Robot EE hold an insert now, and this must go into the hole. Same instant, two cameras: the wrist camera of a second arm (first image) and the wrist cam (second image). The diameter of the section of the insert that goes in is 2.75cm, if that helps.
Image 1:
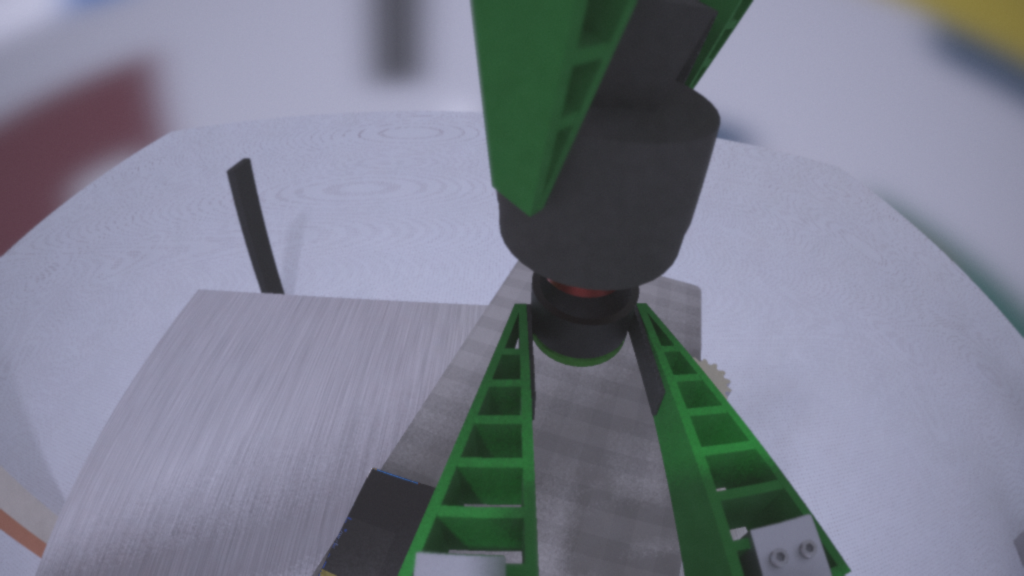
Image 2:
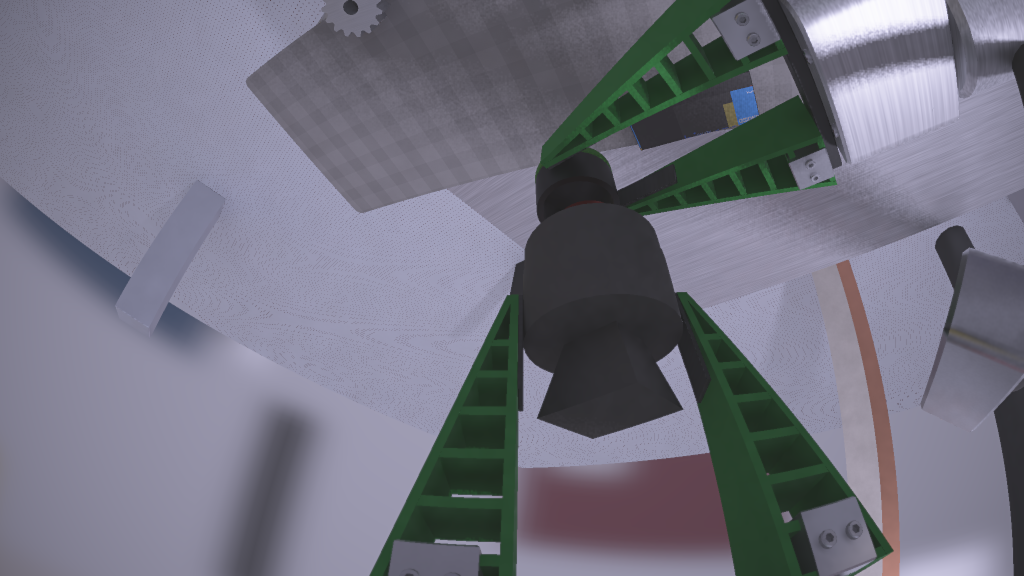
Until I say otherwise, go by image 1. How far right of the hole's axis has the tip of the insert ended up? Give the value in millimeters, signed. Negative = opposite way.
-1.4
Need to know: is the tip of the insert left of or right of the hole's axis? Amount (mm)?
1.4 mm left
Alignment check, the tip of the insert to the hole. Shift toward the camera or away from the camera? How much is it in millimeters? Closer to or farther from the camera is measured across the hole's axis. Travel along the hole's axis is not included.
2.3 mm away
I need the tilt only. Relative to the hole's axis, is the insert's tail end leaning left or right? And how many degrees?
0.0°
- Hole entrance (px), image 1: (586, 282)
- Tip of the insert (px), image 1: (584, 266)
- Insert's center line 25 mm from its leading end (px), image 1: (594, 198)
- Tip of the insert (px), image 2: (587, 224)
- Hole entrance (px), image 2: (578, 209)
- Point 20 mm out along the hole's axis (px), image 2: (583, 243)
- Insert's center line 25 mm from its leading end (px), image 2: (594, 271)
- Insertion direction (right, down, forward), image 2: [0.01, -0.79, 0.61]
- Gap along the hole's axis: 9.2 mm
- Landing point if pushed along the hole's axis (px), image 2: (585, 209)
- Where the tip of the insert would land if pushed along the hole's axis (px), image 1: (581, 287)
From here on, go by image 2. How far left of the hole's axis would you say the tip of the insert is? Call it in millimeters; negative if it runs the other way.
-2.6
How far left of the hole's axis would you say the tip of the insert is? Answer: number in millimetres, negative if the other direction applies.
-2.6
